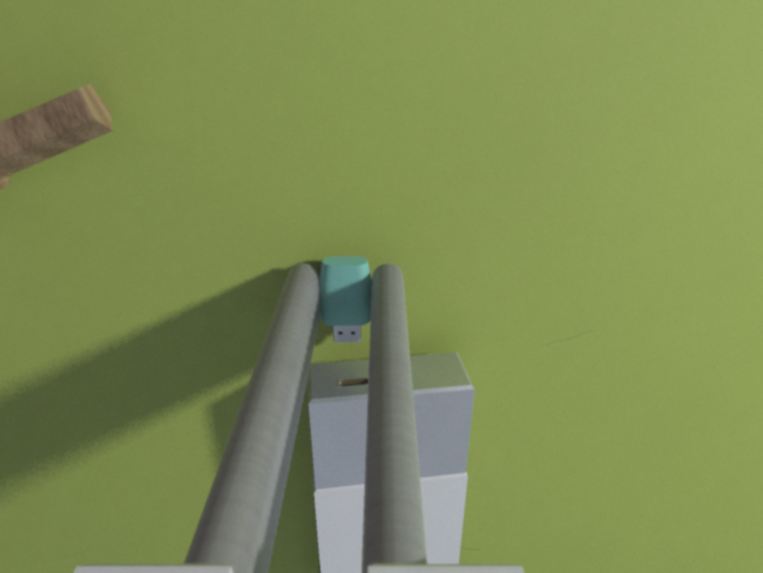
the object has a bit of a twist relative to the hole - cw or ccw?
cw
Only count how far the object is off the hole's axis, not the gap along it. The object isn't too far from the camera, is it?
Yes, it is.
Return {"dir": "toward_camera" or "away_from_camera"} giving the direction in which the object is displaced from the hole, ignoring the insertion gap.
{"dir": "away_from_camera"}
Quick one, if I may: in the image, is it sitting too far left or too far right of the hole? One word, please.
left
